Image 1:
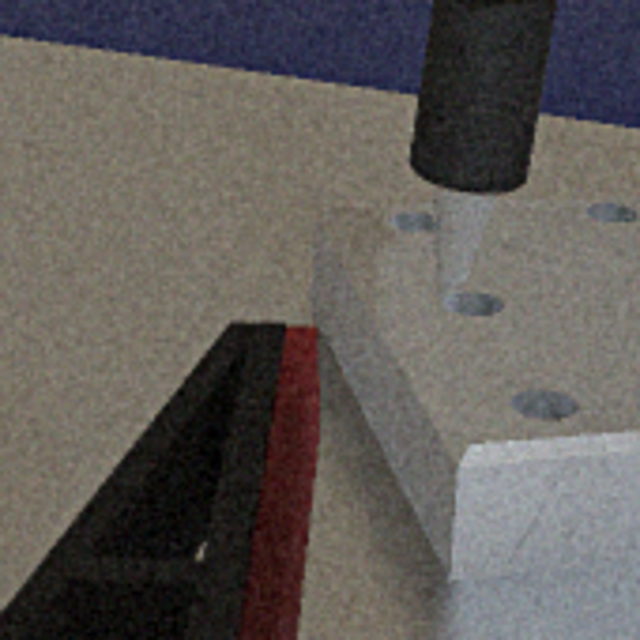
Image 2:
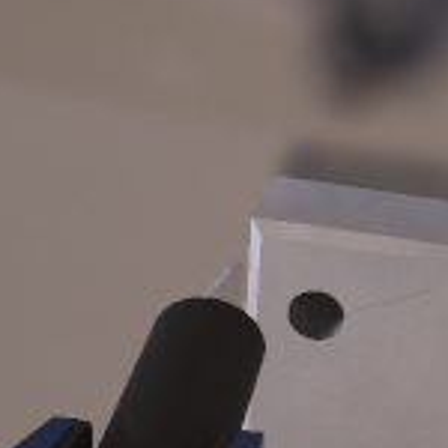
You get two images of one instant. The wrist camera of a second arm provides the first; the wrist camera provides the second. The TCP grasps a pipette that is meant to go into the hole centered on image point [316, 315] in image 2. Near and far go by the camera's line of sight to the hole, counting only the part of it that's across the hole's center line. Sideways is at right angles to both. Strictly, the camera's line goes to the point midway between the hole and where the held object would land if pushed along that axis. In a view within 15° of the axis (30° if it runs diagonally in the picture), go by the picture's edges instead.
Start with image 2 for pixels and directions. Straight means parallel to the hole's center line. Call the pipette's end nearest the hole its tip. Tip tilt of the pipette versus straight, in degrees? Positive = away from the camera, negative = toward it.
-5°

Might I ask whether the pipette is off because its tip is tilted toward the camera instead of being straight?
Yes

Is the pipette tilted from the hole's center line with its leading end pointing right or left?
Left

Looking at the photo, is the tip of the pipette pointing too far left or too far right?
It's pointing too far left.

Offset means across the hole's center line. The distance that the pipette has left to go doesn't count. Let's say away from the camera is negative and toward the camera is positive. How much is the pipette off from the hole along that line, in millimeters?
+13 mm

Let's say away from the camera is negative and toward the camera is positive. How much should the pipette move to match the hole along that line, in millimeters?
-13 mm
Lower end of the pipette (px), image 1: (445, 310)
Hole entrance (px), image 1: (544, 404)
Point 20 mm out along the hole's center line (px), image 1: (555, 262)
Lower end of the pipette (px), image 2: (238, 266)
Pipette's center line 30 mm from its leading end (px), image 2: (185, 403)
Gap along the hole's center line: 18 mm
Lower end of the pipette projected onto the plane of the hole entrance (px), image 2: (267, 212)
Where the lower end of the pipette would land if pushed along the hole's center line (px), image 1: (437, 444)

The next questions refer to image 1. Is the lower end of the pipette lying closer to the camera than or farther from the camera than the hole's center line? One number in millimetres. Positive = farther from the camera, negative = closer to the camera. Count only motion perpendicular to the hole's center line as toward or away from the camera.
-13

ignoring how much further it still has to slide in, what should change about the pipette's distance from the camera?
make it farther
